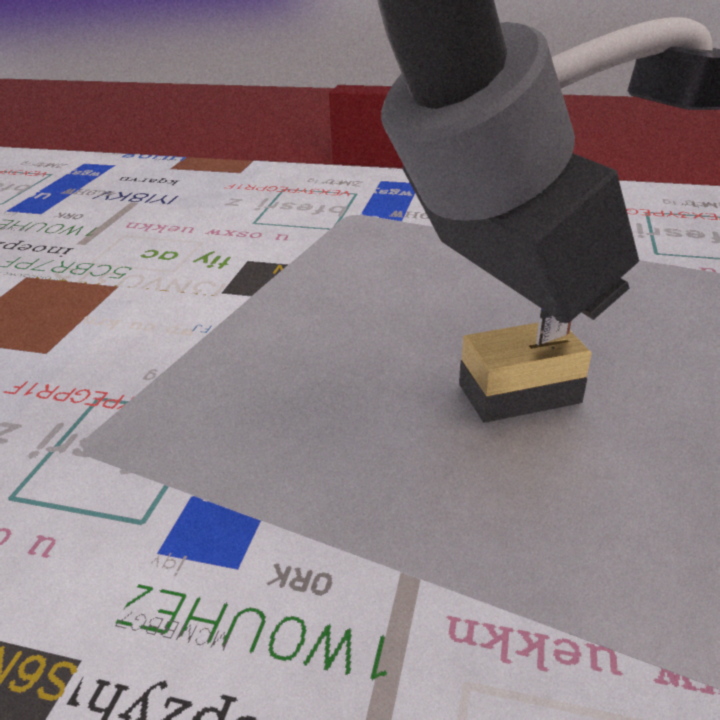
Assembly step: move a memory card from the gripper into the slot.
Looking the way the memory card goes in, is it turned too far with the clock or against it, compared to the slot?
Against it
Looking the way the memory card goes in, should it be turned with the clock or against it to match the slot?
With it
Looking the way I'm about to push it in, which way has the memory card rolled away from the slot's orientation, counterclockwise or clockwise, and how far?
Counterclockwise, 13.4°.
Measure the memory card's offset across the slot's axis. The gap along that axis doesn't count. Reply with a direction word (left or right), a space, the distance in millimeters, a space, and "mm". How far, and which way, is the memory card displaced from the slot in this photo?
right 2 mm
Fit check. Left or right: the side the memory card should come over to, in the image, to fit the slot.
Left
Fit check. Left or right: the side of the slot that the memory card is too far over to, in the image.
Right
